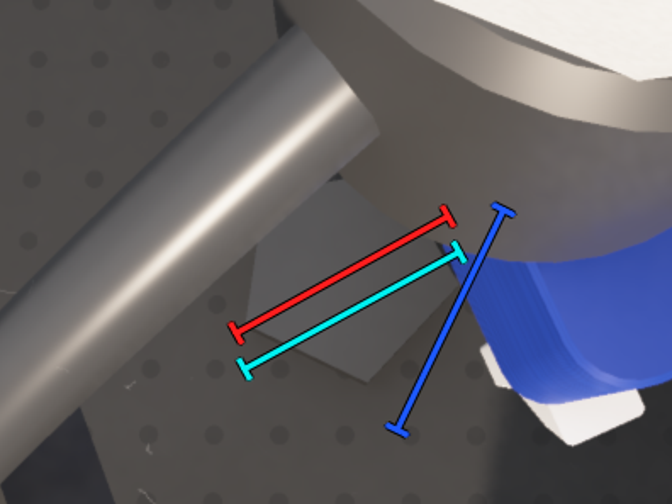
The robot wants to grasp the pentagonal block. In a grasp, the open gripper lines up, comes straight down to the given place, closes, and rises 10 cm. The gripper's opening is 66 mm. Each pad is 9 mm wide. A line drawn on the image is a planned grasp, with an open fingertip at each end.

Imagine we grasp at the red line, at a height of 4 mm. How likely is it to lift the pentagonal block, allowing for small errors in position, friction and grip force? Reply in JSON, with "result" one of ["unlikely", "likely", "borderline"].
{"result": "likely"}
